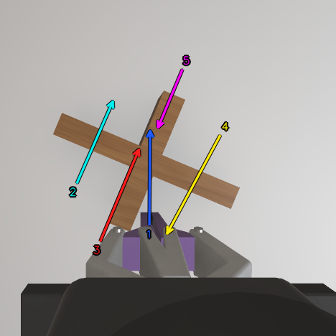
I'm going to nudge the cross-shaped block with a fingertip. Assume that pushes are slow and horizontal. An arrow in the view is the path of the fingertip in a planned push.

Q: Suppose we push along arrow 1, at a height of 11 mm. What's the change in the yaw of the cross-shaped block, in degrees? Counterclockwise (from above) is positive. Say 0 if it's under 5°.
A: 19
